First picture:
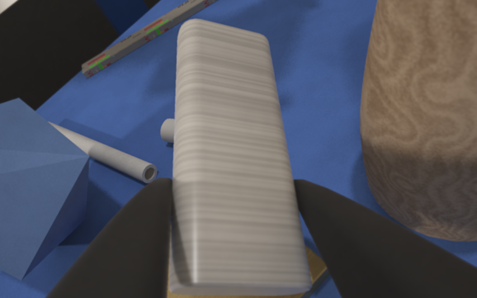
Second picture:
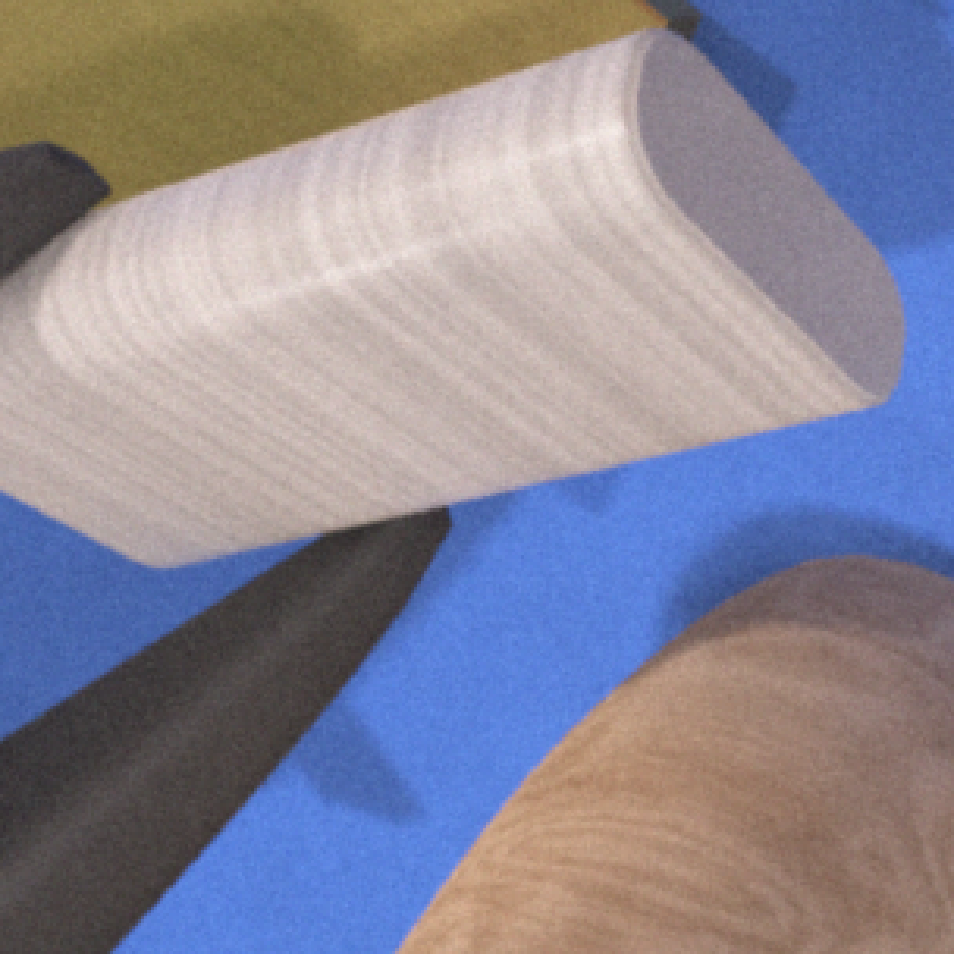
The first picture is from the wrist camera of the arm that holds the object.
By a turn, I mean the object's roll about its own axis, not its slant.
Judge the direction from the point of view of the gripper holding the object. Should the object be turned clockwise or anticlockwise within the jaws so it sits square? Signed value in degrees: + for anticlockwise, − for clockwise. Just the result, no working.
12
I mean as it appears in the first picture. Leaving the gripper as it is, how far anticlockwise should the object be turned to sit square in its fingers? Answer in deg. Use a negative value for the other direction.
12
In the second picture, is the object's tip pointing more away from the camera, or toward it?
toward
